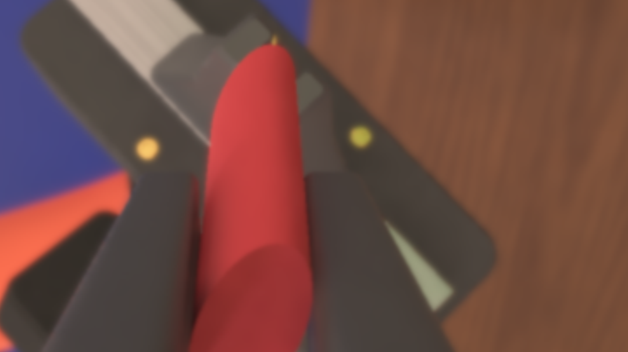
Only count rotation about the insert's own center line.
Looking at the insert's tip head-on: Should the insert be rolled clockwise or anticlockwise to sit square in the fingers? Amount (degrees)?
clockwise, 19°

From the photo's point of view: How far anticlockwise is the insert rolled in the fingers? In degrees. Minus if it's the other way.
-19

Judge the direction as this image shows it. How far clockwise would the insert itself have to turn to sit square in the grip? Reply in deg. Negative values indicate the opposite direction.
-19

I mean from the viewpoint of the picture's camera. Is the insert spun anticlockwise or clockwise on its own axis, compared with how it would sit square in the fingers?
clockwise
